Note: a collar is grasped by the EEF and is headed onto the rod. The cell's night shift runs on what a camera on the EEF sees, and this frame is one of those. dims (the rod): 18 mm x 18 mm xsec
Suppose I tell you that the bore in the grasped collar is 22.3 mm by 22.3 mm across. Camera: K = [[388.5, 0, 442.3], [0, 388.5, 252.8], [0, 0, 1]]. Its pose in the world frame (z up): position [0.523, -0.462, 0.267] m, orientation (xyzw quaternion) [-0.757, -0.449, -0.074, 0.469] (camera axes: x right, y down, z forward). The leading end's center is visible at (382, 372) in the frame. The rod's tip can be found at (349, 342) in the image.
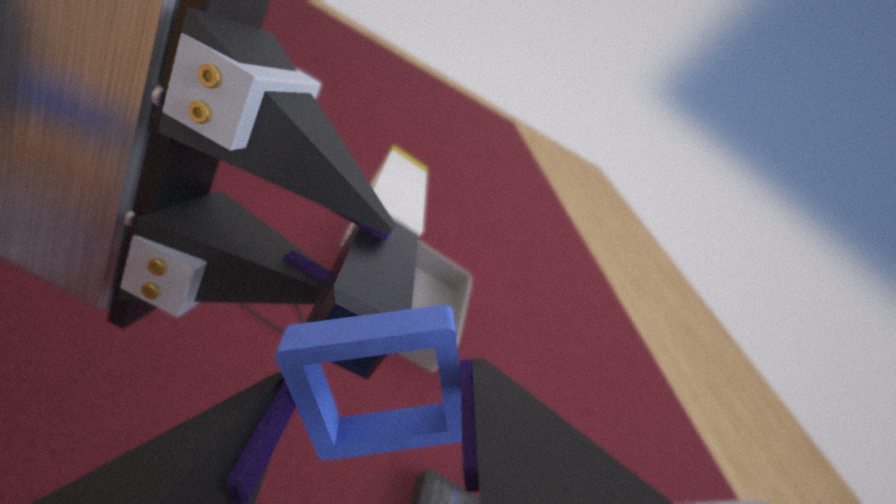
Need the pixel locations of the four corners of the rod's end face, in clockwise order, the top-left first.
(335, 303), (396, 335), (362, 377), (304, 349)
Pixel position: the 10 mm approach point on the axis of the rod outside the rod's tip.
(339, 377)
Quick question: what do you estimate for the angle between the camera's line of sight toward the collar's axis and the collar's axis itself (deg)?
47°
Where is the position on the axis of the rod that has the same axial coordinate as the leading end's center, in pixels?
(343, 363)
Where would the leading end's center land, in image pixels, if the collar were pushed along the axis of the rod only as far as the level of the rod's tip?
(386, 351)
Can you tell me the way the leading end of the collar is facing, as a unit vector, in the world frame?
[-0.69, 0.70, -0.20]
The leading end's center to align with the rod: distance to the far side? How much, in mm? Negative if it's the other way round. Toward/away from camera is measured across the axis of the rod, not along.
-1
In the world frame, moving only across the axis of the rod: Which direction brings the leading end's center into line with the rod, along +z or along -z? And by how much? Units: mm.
-z, 2 mm
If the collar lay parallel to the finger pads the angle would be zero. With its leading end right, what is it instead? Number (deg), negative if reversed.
-5
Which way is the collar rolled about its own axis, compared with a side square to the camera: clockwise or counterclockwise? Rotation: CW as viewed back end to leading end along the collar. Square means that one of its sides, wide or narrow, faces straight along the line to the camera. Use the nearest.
Counterclockwise
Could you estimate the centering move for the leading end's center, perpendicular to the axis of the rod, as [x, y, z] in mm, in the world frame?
[-5.6, -5.2, -1.9]
